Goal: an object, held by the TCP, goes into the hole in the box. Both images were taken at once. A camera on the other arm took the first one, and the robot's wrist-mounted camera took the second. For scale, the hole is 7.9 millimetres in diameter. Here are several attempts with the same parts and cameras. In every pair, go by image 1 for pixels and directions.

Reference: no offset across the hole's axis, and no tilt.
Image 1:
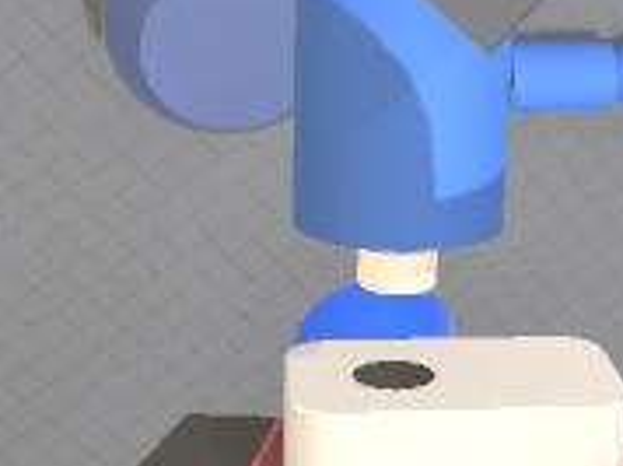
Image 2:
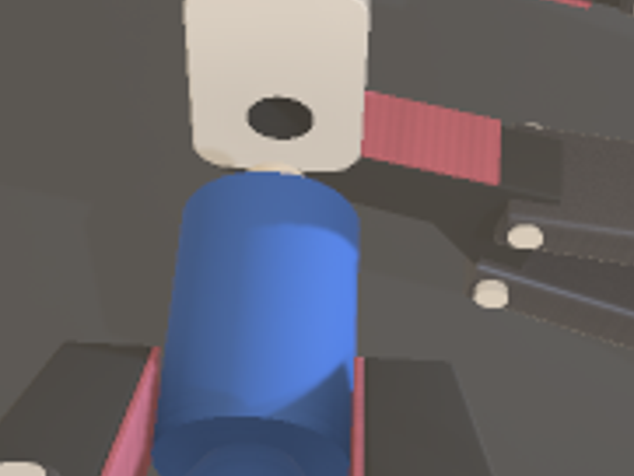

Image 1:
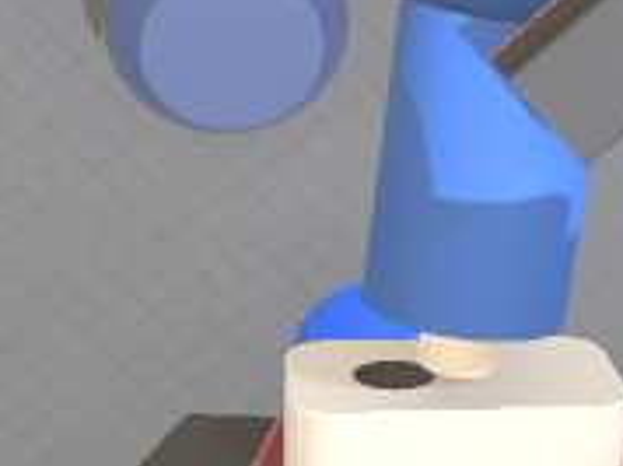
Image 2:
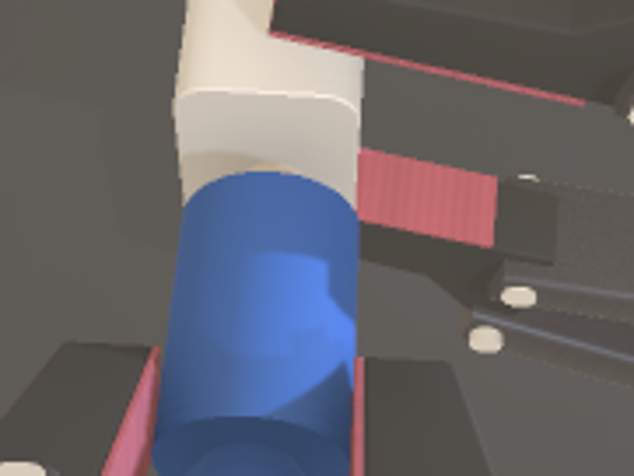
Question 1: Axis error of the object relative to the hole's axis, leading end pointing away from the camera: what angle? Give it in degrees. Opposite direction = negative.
0
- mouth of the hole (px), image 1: (394, 374)
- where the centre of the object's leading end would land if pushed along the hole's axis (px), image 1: (454, 375)

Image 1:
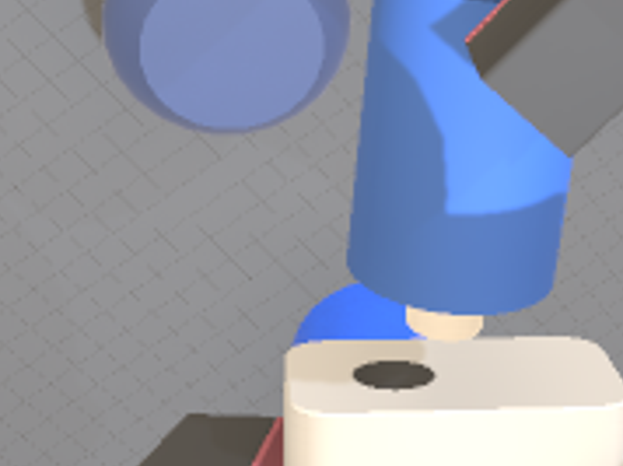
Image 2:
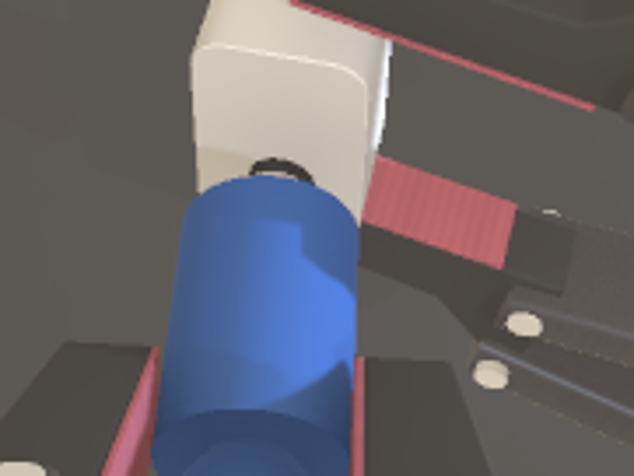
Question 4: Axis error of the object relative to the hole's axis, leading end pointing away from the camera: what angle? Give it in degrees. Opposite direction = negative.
9
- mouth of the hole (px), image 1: (394, 374)
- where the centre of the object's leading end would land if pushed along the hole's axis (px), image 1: (441, 374)

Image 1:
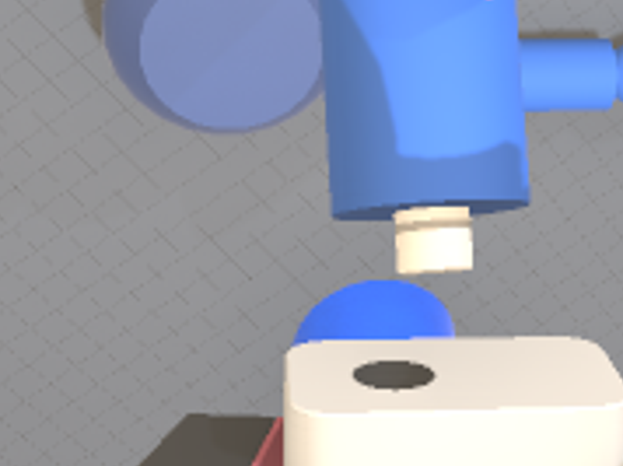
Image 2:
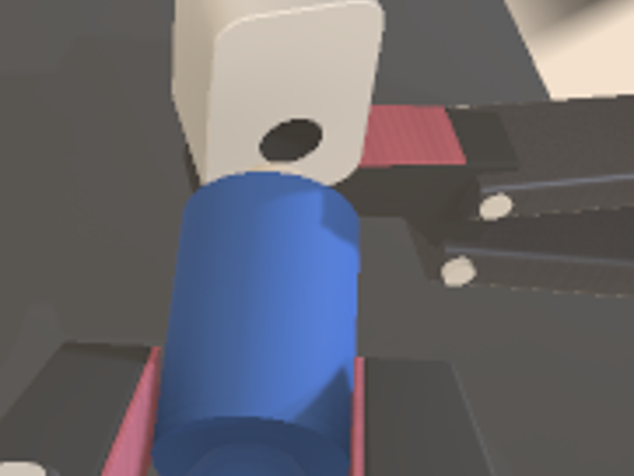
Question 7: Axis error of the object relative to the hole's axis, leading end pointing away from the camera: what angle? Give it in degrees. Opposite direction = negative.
-20
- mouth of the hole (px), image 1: (394, 374)
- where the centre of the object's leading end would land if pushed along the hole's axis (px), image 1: (432, 356)

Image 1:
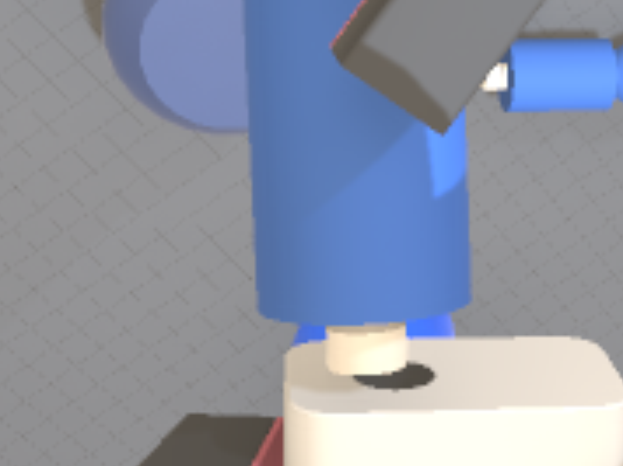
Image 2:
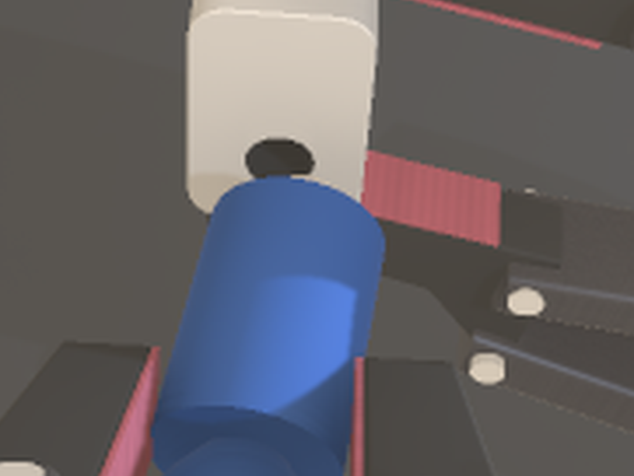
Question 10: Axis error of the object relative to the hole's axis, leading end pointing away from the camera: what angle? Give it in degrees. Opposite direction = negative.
-7
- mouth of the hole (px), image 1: (394, 374)
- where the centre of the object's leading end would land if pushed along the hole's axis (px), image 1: (367, 388)
